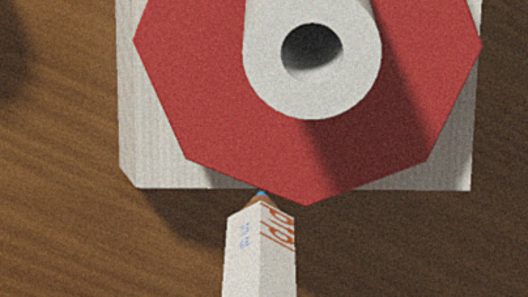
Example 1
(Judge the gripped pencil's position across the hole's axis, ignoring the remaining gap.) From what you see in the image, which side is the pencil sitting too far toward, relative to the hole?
The left

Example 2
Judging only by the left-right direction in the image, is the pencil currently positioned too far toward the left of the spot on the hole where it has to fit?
Yes

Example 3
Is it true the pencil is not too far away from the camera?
No

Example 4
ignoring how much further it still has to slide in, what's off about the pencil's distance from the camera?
it's too far
